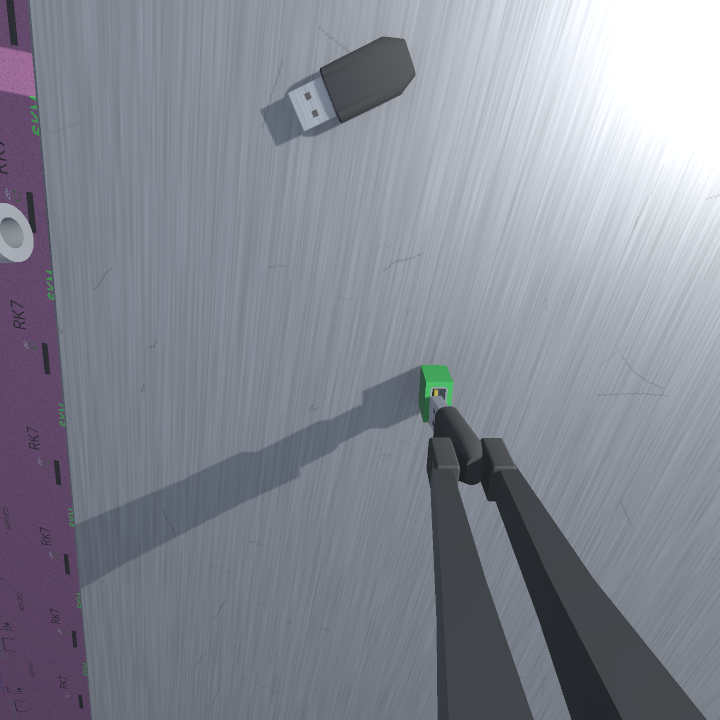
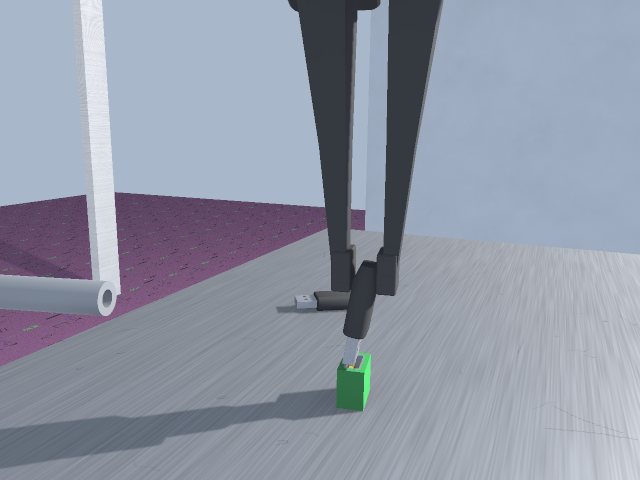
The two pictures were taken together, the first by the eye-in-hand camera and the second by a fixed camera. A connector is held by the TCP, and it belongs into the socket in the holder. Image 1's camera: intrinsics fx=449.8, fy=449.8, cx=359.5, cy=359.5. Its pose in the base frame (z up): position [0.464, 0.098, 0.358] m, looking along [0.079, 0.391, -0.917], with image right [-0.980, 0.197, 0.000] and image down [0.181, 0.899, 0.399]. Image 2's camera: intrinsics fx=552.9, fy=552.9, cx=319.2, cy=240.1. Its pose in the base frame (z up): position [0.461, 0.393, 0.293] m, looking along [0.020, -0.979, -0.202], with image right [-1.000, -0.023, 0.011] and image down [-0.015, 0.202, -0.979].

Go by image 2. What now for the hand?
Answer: Tilt the connector's back end 9° to the left, pivoting on its tip. Shift the connector 2 mm to the right and 2 mm further from the camera. Then guide it straight in.
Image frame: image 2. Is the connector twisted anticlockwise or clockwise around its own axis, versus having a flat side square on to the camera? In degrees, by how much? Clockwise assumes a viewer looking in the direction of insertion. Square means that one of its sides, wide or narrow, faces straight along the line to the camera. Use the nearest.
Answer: Clockwise, 5°
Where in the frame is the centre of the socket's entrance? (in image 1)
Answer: (438, 402)
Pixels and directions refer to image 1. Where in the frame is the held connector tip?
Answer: (434, 409)
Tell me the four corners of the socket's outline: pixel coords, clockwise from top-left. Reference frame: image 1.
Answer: (432, 388), (446, 388), (443, 416), (430, 416)
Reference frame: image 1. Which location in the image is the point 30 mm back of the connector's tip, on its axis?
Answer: (463, 453)
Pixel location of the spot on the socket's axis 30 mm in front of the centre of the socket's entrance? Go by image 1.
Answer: (452, 446)
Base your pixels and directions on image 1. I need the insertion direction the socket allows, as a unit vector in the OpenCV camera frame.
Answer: [0.00, -0.40, 0.92]
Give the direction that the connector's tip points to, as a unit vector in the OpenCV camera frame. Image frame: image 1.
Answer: [-0.17, -0.39, 0.91]
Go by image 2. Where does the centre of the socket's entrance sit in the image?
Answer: (354, 361)
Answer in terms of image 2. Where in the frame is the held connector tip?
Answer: (350, 359)
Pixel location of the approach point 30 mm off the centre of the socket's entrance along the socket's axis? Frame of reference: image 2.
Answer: (356, 288)
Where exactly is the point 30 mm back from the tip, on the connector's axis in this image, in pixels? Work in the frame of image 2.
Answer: (364, 287)
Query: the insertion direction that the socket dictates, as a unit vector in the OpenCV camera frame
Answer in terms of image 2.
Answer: [-0.01, 0.98, 0.20]
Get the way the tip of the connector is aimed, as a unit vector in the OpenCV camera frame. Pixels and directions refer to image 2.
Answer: [-0.17, 0.96, 0.23]
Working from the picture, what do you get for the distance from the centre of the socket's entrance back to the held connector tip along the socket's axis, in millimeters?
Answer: 2 mm
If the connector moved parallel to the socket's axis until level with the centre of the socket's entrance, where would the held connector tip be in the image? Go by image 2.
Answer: (350, 363)
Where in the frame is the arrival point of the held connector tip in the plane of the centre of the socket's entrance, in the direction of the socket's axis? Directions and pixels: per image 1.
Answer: (434, 407)
